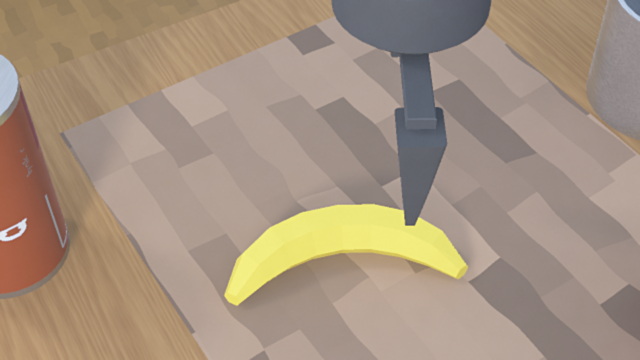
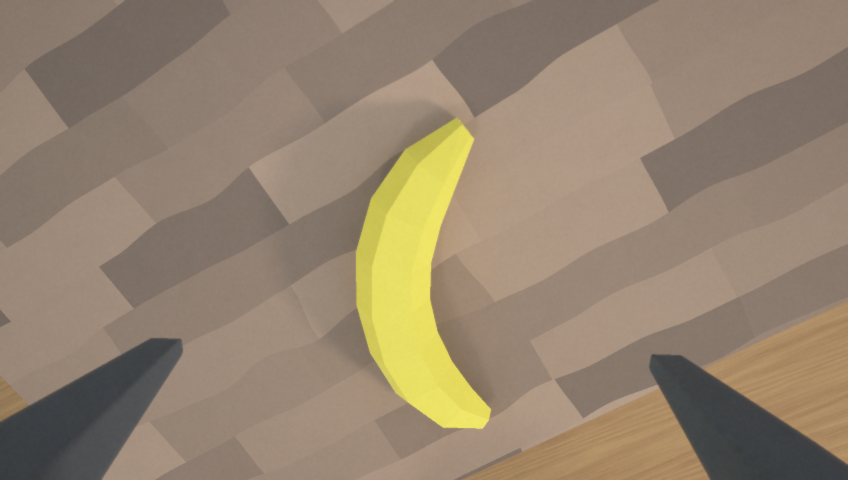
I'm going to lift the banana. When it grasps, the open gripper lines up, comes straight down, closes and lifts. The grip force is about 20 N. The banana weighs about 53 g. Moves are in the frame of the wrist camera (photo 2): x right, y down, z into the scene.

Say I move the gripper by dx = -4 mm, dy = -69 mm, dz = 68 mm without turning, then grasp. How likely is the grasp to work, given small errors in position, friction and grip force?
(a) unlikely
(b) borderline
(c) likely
a

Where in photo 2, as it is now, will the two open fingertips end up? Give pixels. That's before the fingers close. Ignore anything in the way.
(253, 109) and (561, 120)

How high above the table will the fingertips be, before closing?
12 mm

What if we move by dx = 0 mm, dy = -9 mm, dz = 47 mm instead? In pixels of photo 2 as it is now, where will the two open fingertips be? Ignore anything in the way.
(246, 289) and (590, 301)

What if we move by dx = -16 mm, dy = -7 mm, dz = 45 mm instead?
(191, 296) and (539, 307)
